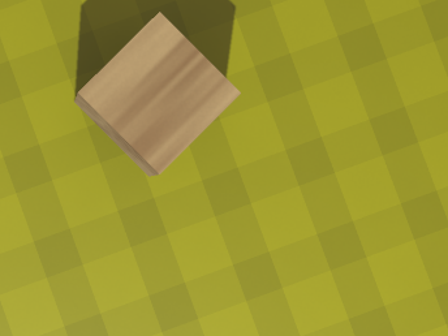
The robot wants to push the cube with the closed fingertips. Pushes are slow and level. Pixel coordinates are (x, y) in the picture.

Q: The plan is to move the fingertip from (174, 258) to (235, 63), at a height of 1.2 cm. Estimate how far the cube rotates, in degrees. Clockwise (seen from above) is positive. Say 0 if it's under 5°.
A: -22
